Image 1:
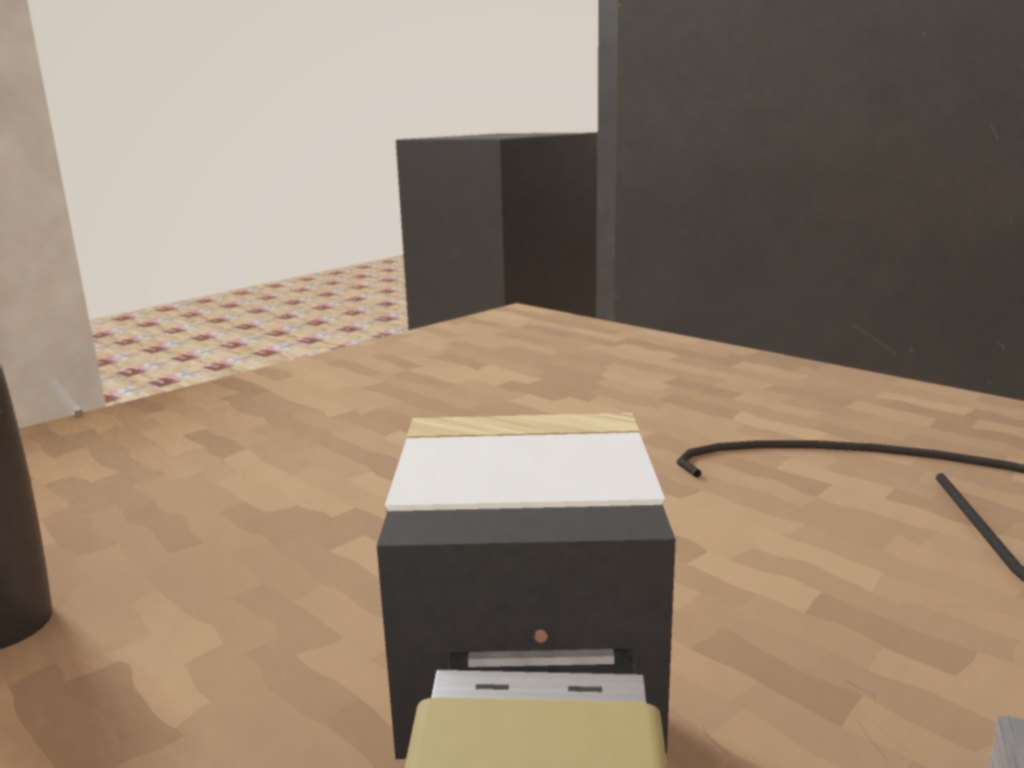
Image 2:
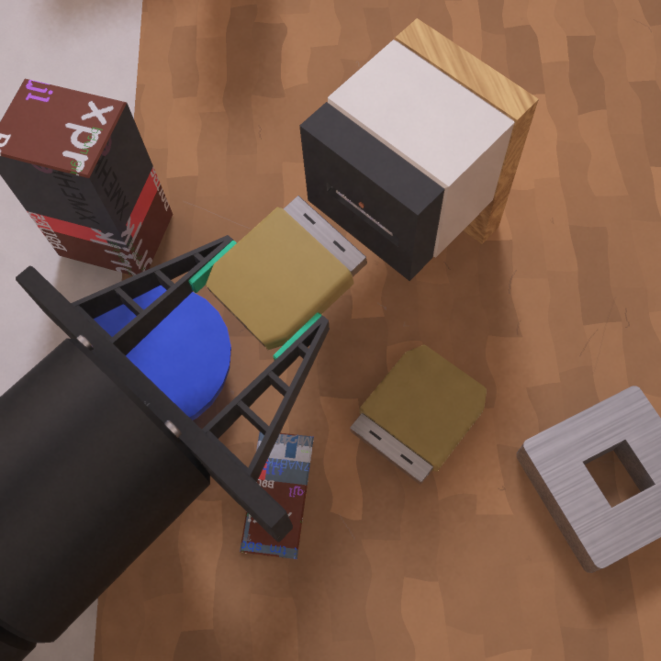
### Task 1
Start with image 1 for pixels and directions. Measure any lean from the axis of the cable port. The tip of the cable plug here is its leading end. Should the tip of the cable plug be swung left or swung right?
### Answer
It should be swung left.
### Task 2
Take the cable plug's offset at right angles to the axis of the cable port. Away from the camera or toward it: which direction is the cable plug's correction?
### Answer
Away from the camera.
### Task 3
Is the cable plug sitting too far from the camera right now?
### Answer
No
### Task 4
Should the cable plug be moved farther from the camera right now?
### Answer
Yes
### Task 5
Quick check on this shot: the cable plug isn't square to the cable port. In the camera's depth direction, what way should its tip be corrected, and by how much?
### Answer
Away from the camera, 7°
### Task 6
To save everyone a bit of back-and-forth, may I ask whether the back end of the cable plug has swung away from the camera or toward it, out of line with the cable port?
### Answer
Away
